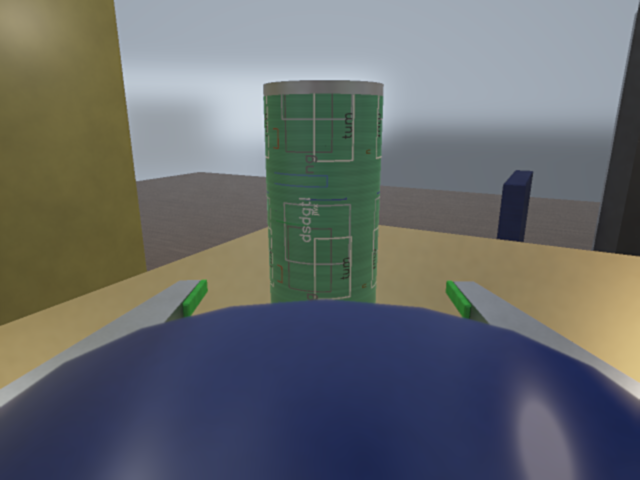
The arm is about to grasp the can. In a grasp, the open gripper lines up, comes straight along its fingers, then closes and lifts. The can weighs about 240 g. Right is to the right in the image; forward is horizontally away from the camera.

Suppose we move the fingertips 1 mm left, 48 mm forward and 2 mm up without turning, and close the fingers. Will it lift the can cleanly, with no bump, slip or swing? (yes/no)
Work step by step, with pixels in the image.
Open fingertips: (233, 240) and (413, 240)
Their height above the table: 69 mm
Way in: clear.
The fingers overlap it by 5 mm from their tips.
They meet a corner or a slope.
That's too steep for friction to hold.
Answer: no

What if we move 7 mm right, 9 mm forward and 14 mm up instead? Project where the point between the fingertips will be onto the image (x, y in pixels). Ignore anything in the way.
(346, 237)

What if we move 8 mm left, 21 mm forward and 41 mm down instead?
(306, 360)

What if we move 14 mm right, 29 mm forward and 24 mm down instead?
(358, 313)

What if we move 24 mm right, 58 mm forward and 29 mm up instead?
(379, 174)
